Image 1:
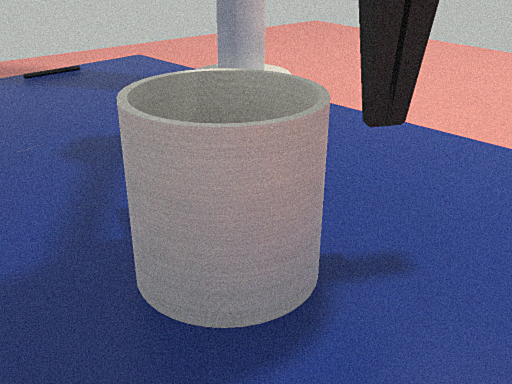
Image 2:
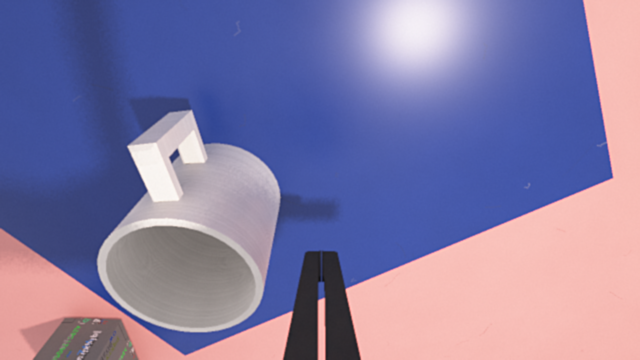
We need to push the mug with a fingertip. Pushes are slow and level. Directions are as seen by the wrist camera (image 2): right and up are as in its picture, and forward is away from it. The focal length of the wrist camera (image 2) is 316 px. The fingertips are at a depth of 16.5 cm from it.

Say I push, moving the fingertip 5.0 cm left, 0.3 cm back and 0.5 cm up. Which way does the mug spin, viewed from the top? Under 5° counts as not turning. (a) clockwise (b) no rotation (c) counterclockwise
b
